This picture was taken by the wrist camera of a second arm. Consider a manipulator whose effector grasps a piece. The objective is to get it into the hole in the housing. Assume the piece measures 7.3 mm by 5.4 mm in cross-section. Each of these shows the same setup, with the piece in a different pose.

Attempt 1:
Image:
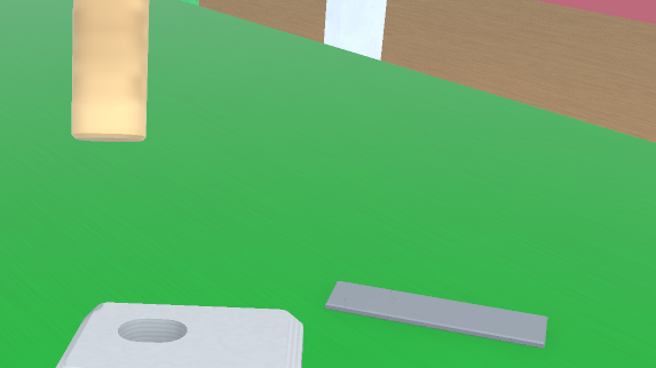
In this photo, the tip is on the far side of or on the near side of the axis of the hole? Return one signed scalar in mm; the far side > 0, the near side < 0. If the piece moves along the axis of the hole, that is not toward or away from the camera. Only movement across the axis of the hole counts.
+1.0
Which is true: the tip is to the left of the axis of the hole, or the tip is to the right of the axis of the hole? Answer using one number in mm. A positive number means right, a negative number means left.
-3.4
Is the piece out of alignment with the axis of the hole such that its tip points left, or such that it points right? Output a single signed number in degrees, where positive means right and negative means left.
-4
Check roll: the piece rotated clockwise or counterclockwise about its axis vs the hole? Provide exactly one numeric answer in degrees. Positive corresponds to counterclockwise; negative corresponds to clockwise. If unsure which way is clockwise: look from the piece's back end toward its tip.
0

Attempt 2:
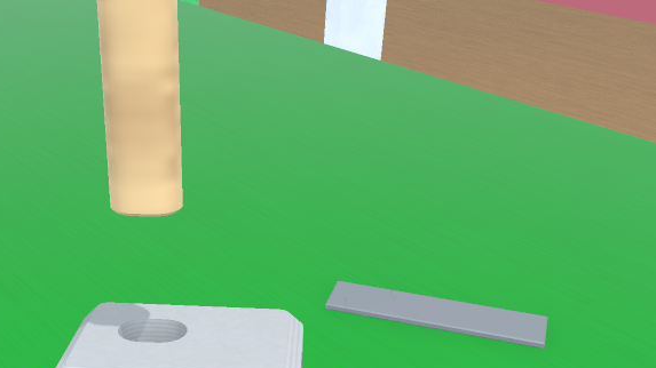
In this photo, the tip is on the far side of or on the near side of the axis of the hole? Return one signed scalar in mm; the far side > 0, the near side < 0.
0.0
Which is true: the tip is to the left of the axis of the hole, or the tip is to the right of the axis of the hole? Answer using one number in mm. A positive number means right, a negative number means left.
0.0
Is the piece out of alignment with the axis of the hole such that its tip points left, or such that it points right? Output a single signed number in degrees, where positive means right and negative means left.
0
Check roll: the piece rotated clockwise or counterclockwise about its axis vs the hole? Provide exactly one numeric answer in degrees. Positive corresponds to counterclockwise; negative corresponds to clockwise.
0
